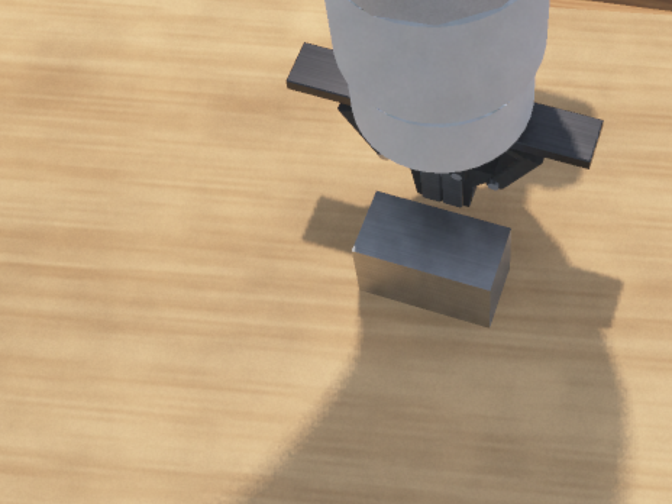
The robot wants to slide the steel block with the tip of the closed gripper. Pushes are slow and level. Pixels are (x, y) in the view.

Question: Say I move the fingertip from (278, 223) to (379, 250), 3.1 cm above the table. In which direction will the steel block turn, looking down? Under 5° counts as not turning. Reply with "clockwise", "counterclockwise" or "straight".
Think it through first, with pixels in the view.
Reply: In the view, it goes mostly right.
The center of mass is at (433, 259). Projected to the push's height, it's at (432, 244).
The push's line passes below the center of mass.
Pushing right, below the center of mass, turns it counterclockwise.
Answer: counterclockwise
